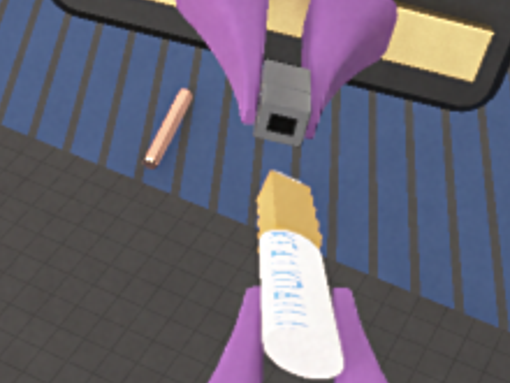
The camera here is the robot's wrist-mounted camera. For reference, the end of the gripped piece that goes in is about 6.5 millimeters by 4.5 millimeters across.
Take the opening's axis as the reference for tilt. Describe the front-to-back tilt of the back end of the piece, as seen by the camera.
Leaning toward the camera

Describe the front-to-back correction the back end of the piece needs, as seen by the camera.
Leaning away from the camera

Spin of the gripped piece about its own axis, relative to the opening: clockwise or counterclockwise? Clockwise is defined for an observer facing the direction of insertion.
Clockwise

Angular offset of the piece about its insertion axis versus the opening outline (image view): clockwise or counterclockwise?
clockwise

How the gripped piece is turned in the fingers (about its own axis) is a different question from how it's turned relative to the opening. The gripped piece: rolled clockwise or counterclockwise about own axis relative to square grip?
Clockwise

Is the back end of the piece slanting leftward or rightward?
It slants rightward.

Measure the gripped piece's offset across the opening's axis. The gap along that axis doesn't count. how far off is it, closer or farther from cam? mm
farther, 3.2 mm

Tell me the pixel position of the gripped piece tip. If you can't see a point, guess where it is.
[282, 184]

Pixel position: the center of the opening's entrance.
[282, 124]

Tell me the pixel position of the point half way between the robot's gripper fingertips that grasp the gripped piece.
[298, 297]

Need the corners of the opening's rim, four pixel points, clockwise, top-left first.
[270, 112], [298, 119], [293, 136], [265, 130]

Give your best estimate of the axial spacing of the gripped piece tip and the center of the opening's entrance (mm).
22.0 mm

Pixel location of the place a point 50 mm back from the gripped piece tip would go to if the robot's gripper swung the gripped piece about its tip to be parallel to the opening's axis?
[278, 324]

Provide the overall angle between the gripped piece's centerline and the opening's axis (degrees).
17°
